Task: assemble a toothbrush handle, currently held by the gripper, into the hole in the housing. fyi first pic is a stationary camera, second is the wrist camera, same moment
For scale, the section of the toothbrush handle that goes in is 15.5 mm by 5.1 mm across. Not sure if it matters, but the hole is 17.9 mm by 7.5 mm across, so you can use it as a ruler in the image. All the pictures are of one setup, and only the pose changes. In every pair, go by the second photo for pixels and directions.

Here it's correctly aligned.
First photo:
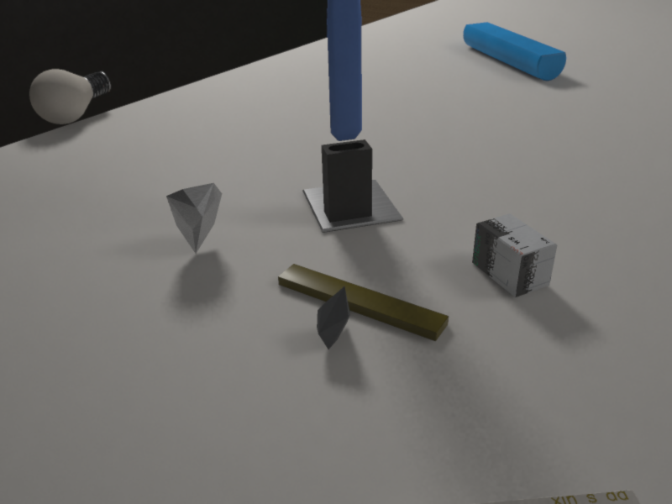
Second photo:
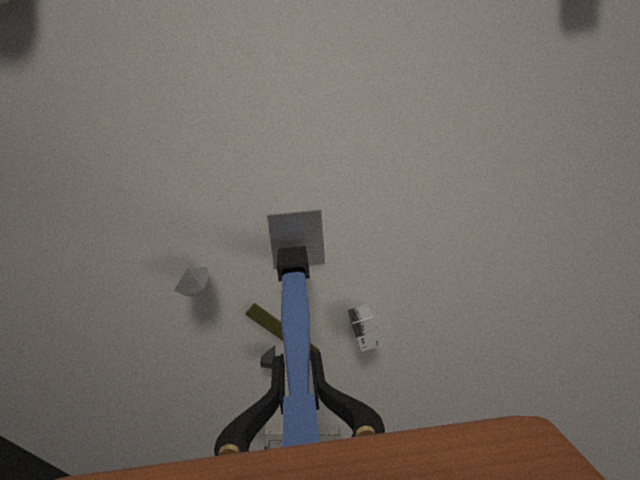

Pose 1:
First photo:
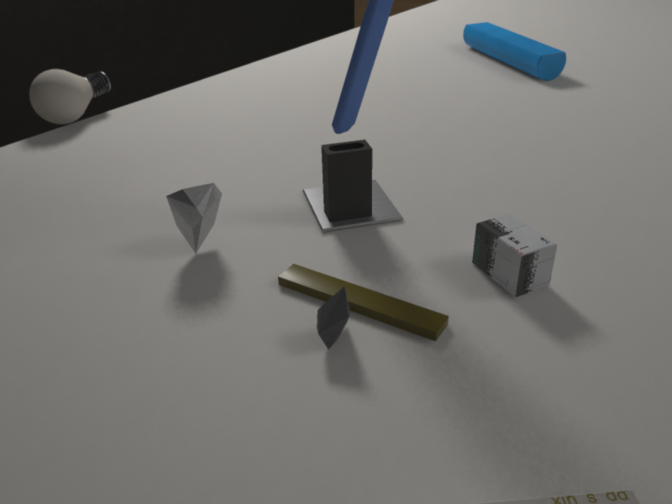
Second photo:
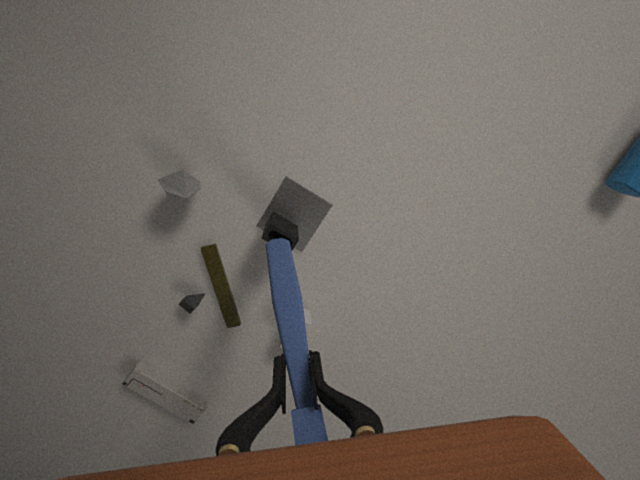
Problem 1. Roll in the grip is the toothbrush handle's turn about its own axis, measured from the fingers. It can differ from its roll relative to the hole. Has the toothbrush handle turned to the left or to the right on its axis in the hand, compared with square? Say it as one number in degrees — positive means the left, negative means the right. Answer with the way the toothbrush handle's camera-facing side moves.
-0.7
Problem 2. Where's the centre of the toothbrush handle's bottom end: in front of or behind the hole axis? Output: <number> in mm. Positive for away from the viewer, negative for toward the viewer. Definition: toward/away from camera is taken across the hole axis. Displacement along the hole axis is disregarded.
-1.4
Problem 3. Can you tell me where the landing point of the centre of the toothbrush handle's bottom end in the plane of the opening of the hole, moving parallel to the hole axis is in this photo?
(277, 237)
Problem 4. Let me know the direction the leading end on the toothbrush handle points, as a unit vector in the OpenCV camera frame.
[-0.19, -0.55, 0.81]
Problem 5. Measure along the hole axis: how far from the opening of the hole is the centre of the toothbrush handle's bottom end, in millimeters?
8.2 mm
